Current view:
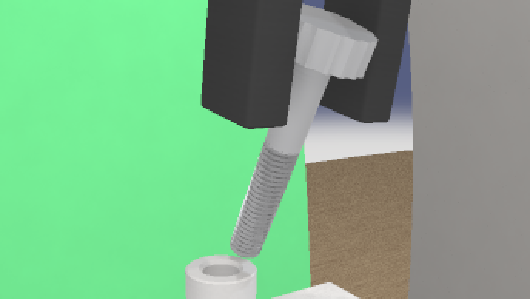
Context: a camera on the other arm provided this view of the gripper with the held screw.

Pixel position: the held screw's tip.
x=244, y=247
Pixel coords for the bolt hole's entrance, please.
x=221, y=267
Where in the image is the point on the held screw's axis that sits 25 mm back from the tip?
x=276, y=162
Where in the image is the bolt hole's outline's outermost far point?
x=221, y=260
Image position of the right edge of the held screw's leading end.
x=260, y=251
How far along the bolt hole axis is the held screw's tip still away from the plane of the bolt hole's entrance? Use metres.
0.0017 m
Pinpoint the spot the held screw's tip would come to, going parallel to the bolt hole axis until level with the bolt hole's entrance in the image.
x=244, y=254
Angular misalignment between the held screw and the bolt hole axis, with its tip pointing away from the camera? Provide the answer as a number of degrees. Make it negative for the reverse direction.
21
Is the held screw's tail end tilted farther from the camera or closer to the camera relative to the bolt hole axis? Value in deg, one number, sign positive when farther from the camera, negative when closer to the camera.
-21
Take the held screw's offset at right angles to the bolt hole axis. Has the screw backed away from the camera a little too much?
Yes
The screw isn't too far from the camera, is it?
Yes, it is.
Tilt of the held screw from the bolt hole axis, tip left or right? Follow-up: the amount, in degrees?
14° left
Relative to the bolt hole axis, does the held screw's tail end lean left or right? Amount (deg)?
14° right
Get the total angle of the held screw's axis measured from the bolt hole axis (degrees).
25
